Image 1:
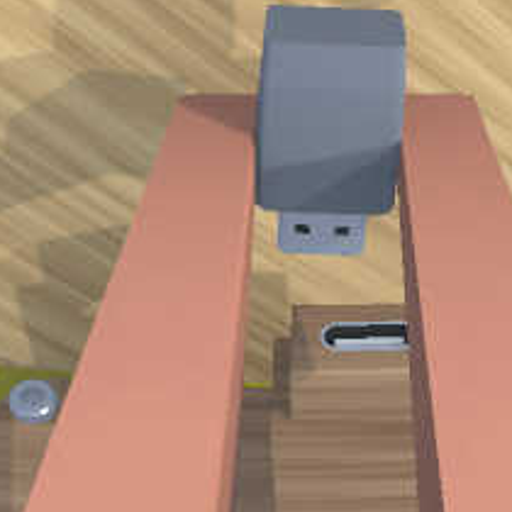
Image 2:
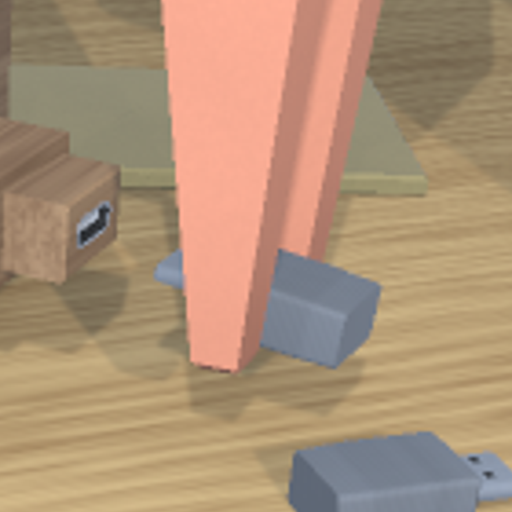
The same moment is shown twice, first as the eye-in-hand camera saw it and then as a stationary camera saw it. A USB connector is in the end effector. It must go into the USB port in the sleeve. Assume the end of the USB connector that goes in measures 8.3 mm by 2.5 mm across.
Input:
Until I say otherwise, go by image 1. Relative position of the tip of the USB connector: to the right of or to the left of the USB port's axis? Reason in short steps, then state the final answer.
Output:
Leading end at (320, 248), USB port at (369, 335)
Gap along the axis ≈ 8.1 mm
Pushed straight in, it lands at (320, 303)
Its miss has a component of 49.3 px to the left
Scale that way ≈ 10.19 px/mm
Offset = 49.3 / 10.19 = 4.8 mm
=> left
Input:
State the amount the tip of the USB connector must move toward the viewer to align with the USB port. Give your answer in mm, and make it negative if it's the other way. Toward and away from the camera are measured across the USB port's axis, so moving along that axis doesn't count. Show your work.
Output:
Image 1: leading end at (320, 248), USB port at (369, 335)
Image 2: leading end at (168, 262), USB port at (93, 224)
Let g be the gap along the axis, d the offset away from image 1's camera, and s the offset to the right in image 1
s ≈ -4.8 mm
In image 1 it looks 8.5 mm out along the axis: 0.65 g + 0.76 d + 0.03 s = 8.5
In image 2 it looks 9.8 mm out along the axis: 0.93 g + 0.13 d - 0.35 s = 9.8
Solving: g = 8.1 mm, d = 4.4 mm
=> 4.4
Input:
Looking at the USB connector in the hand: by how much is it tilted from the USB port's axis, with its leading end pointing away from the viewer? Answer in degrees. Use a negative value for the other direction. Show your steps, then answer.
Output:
If it were straight, the USB connector would be seen about 46° from end-on
It's seen about 50° from end-on
Its back end leans 50 - 46 = 4° away from the viewer, so its leading end points toward the viewer
=> -4
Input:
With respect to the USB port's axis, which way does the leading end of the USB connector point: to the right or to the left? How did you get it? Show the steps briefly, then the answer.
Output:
Leading end at (320, 248)
20 mm back along its center line: (331, 71)
If it were straight, that would be at (319, 81)
The difference has a component of 11.9 px to the right
At about 11.71 px/mm, that's 11.9 / 11.71 = 1.0 mm
Its back end leans asin(1.0 / 20) = 3° that way, so its leading end points to the left
=> left
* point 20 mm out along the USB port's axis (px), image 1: (375, 186)
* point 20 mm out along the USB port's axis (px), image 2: (252, 260)
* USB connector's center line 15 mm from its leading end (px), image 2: (282, 301)
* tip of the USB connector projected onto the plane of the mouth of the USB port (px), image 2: (107, 248)
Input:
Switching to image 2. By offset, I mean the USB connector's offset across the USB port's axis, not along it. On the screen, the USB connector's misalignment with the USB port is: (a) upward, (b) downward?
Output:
(b) downward
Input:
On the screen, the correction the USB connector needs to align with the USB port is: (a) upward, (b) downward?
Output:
(a) upward
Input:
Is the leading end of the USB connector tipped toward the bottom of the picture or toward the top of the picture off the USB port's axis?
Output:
up
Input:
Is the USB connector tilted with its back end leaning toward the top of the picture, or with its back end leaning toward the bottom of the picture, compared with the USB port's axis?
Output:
down
